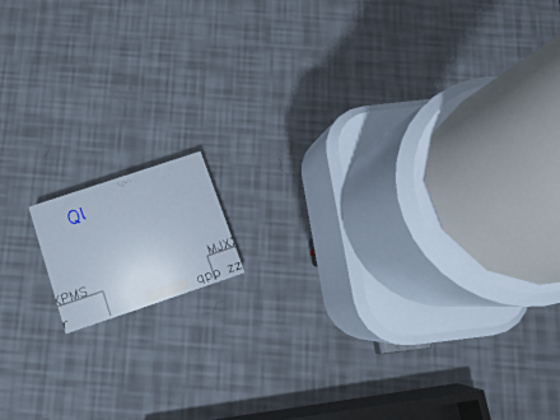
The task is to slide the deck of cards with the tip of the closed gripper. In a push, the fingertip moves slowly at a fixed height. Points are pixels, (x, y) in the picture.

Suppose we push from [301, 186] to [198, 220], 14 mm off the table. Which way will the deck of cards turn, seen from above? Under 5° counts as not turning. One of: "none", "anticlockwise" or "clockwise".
none
